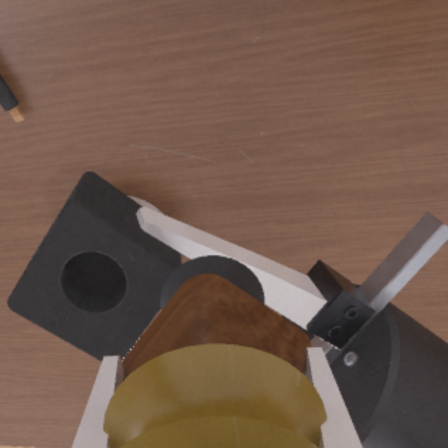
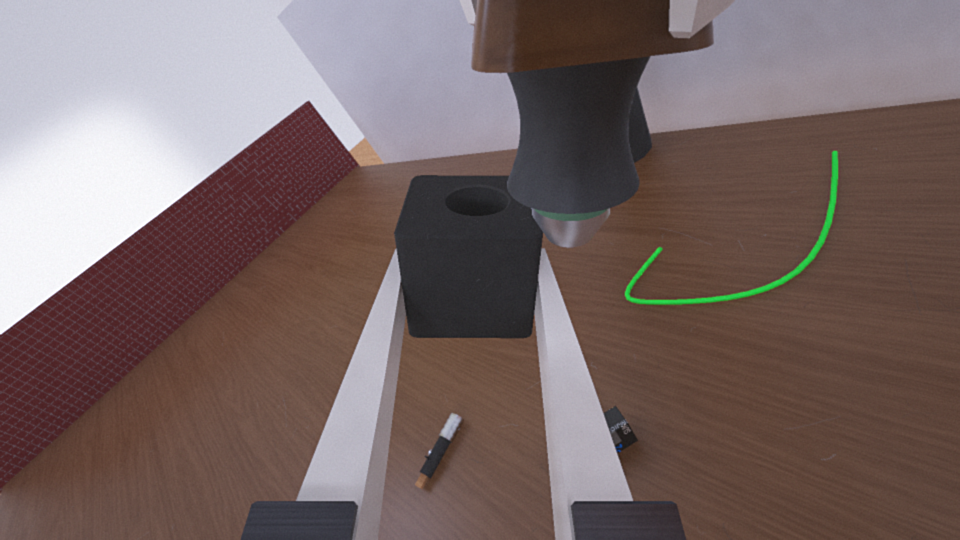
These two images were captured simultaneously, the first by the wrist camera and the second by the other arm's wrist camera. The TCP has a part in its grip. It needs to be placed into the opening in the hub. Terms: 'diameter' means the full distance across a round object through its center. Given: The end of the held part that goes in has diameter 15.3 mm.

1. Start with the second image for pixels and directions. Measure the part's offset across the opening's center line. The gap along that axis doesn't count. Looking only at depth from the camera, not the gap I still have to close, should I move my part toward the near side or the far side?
Toward the far side.
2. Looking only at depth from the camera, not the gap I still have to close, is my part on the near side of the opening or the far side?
It's on the near side.
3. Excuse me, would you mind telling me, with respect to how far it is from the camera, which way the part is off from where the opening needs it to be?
Too near the camera
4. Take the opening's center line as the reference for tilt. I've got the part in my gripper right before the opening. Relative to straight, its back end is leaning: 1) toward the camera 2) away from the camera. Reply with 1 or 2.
1
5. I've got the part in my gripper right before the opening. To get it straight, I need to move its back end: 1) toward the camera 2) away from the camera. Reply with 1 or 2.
2
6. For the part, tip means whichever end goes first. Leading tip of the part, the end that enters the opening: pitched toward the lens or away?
Away
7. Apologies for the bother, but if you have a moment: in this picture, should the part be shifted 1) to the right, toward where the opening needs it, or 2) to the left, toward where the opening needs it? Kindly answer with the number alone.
2
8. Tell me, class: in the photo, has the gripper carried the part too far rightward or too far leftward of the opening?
It has carried it too far rightward.
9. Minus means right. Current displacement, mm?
-21.8 mm
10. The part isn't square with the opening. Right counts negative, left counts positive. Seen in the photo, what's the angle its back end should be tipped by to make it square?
-6°
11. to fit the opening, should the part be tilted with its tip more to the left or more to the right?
left
